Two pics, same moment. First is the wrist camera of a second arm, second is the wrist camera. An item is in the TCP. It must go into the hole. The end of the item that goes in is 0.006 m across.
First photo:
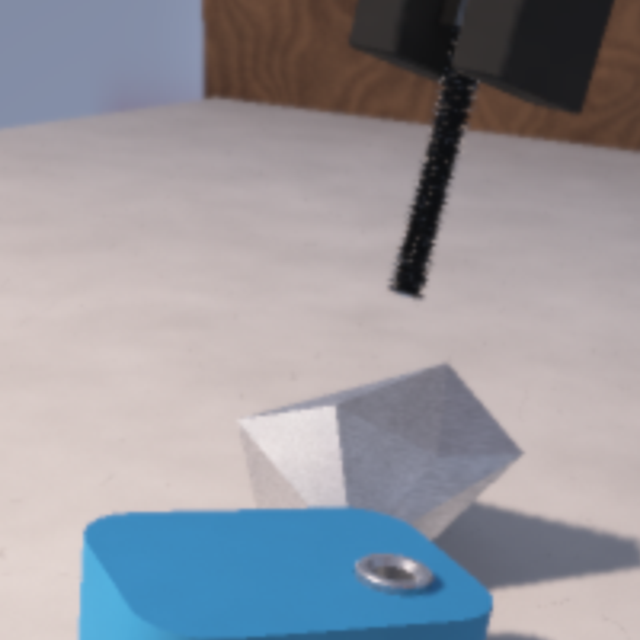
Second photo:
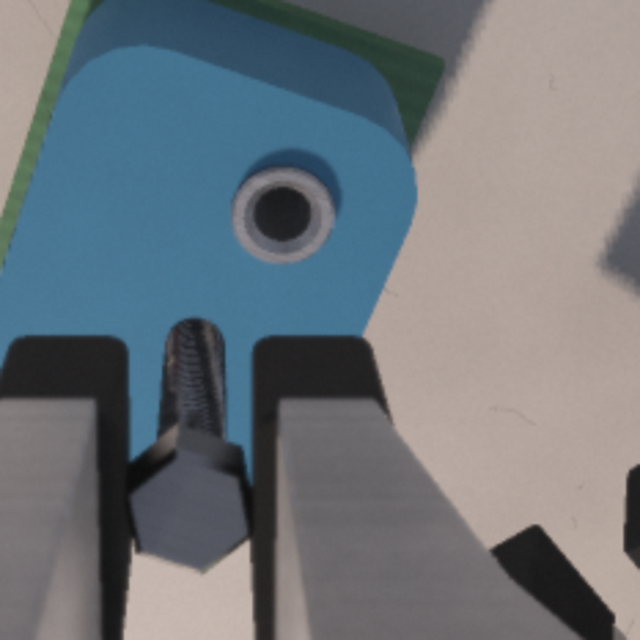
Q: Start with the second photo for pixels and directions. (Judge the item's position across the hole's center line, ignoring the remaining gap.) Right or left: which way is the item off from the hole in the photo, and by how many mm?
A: Left, 9.7 mm
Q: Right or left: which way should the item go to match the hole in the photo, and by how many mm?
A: Right, 9.7 mm
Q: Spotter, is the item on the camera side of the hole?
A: Yes
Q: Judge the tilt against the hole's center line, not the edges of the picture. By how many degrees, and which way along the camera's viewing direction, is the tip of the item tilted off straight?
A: 8° away from the camera
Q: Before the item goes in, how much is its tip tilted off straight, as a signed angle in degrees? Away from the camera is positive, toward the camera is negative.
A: +8°
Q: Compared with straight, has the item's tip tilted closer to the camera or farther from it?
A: Farther from the camera.
